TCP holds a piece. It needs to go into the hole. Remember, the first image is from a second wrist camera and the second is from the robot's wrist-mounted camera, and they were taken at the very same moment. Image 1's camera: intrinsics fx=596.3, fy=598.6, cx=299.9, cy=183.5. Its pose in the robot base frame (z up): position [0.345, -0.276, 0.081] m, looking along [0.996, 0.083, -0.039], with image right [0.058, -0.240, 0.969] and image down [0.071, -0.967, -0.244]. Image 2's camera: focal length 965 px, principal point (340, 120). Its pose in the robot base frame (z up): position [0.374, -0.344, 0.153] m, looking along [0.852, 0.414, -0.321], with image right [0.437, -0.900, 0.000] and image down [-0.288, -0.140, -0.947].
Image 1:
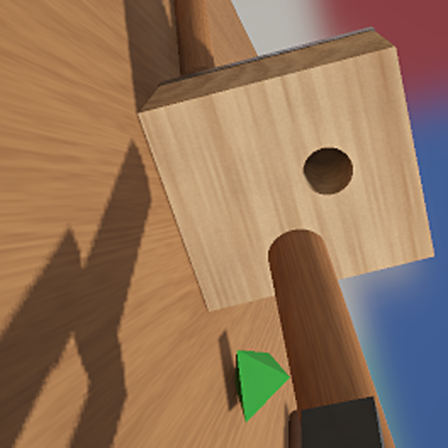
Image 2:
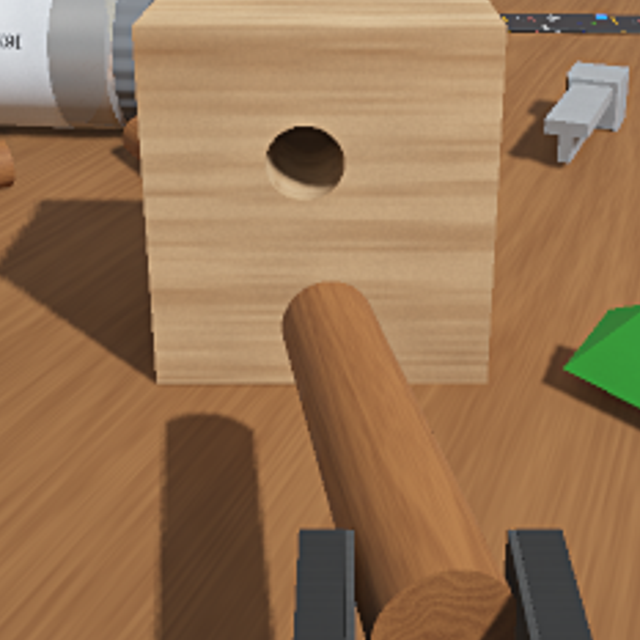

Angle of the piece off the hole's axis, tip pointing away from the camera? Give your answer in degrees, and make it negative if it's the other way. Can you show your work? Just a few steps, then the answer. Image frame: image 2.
Tip at (327, 324)
50 mm back along its center line: (400, 516)
If it were straight, that would be at (322, 547)
The difference has a component of 28.8 px towards the camera
At about 6.97 px/mm, that's 28.8 / 6.97 = 4.1 mm
Its back end leans asin(4.1 / 50) = 5° that way, so its tip points away from the camera
Answer: 5

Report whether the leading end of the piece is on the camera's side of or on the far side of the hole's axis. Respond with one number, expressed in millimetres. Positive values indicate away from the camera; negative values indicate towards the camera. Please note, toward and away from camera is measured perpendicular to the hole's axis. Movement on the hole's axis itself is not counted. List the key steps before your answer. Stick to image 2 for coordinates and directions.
Image 2: tip at (327, 324), hole at (304, 163)
Image 1: tip at (297, 253), hole at (328, 171)
Let g be the gap along the axis, d the offset away from image 2's camera, and s the offset to the right in image 2
s ≈ 5.7 mm
In image 2 it looks 26.1 mm out along the axis: 0.36 g + 0.93 d - 0.04 s = 26.1
In image 1 it looks -13.3 mm across the axis (right is positive): -1.0 d - 0.09 s = -13.3
Solving: g = 40.1 mm, d = 12.8 mm
Answer: 12.8

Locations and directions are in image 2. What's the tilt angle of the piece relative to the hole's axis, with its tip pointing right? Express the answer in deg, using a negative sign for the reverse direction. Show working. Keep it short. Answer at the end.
Tip at (327, 324)
50 mm back along its center line: (400, 516)
If it were straight, that would be at (322, 547)
The difference has a component of 75.7 px right
At about 8.58 px/mm, that's 75.7 / 8.58 = 8.8 mm
Its back end leans asin(8.8 / 50) = 10° that way, so its tip points left
Answer: -10

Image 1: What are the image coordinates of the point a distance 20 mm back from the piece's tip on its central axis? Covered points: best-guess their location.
(311, 306)

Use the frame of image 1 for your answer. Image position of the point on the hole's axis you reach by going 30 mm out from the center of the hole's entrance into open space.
(338, 209)

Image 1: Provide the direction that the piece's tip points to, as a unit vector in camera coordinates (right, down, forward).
[-0.17, -0.50, 0.85]

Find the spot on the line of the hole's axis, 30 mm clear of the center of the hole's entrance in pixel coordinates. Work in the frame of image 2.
(299, 227)

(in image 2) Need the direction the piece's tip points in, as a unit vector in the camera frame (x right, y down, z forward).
[-0.18, -0.25, 0.95]

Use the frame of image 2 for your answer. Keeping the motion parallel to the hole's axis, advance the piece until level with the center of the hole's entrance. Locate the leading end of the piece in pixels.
(329, 223)

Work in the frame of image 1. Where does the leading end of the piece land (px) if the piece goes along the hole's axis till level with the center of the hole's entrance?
(291, 195)

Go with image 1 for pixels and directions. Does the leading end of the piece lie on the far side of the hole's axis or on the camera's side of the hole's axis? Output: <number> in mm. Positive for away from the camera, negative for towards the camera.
5.8

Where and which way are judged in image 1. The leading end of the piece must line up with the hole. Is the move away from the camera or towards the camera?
Towards
